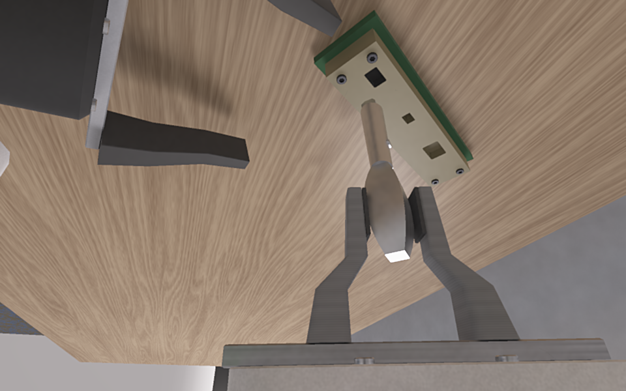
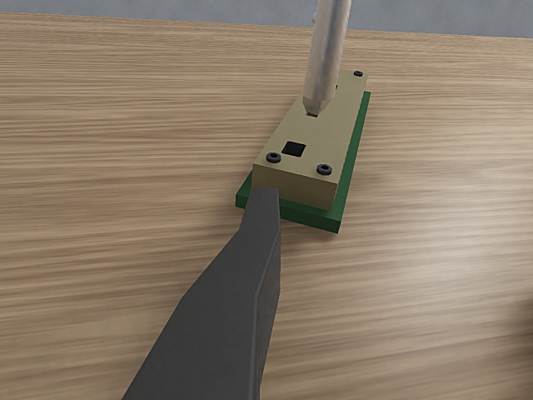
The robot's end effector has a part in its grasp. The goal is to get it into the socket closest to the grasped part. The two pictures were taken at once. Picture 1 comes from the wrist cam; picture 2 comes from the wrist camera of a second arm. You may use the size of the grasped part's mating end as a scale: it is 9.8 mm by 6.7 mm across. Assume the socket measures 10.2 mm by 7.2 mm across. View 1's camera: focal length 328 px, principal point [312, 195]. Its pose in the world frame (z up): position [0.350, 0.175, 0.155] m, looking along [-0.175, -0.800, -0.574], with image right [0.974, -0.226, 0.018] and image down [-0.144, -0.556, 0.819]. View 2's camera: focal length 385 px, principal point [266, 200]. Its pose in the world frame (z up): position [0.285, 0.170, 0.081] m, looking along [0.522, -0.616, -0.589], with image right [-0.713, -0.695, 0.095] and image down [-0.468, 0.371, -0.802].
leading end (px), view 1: [370, 104]
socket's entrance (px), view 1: [375, 77]
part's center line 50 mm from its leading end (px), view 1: [385, 189]
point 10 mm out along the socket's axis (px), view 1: [378, 90]
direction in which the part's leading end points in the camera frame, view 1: [-0.02, -0.82, 0.58]
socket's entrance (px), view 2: [293, 148]
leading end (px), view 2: [315, 110]
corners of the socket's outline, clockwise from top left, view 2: [287, 140], [306, 144], [300, 157], [280, 152]
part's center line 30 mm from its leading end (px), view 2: [332, 13]
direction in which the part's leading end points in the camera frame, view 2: [-0.09, 0.80, 0.59]
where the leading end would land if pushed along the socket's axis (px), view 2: [307, 151]
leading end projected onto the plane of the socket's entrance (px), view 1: [366, 83]
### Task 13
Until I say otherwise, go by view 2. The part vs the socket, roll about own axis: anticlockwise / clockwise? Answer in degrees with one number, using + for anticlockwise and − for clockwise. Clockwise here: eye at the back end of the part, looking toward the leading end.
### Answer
-13
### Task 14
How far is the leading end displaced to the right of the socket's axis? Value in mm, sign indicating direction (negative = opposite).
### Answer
5
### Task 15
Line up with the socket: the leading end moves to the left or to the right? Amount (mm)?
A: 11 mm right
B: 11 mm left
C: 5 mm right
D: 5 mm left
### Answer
D
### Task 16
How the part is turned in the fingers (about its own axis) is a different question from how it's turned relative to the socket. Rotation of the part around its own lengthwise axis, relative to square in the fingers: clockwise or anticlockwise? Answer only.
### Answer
anticlockwise
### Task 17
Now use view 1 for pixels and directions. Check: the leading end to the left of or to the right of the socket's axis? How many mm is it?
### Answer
left, 5 mm
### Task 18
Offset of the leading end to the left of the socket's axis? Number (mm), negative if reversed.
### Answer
5
